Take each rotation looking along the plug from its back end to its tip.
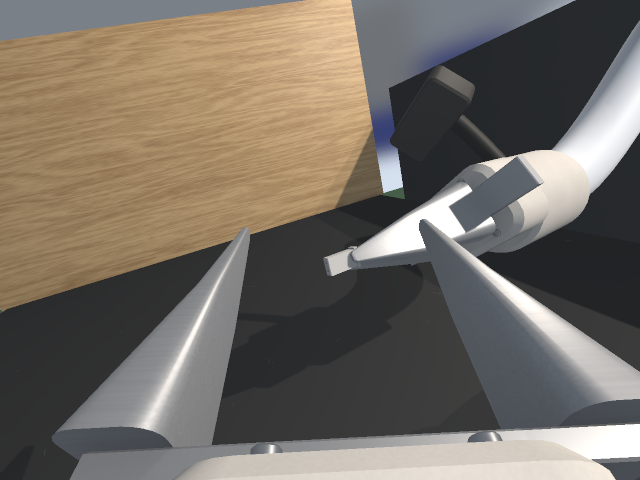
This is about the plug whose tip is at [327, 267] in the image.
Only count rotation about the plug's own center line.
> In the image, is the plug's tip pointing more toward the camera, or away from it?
Toward
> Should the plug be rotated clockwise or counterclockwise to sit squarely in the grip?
Clockwise
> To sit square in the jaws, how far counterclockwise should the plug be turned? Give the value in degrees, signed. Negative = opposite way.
-28
